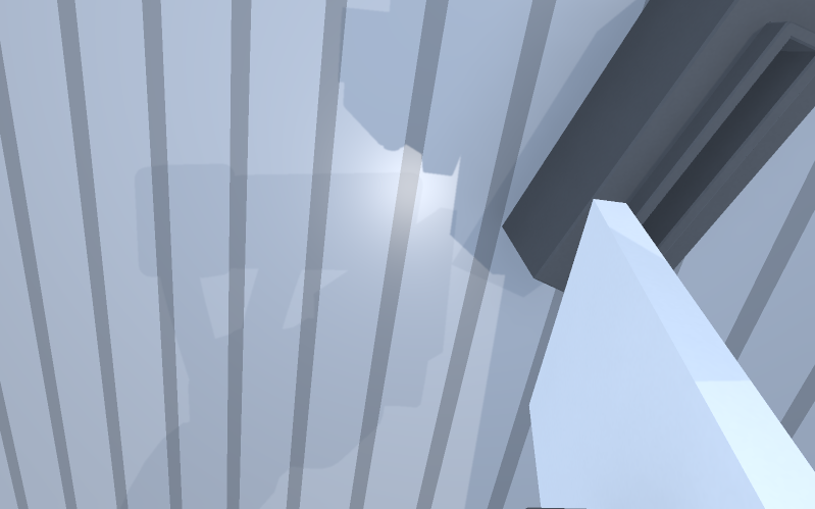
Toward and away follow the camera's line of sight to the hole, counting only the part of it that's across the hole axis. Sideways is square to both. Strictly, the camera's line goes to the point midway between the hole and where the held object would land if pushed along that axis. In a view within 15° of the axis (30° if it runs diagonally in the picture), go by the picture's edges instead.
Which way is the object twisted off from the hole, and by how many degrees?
Counterclockwise, 20.9°

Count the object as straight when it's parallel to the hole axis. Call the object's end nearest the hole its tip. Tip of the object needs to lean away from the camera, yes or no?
No

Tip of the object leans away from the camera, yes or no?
Yes

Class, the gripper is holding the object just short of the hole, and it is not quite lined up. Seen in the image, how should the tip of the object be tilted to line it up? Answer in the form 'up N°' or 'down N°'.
down 10.0°

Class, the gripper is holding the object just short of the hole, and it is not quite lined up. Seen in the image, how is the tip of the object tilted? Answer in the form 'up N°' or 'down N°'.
up 10.0°

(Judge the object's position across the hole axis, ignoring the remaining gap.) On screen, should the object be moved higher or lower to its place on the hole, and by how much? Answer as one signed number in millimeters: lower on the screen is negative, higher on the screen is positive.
+41.4 mm

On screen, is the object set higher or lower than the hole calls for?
lower

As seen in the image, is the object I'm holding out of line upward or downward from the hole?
downward
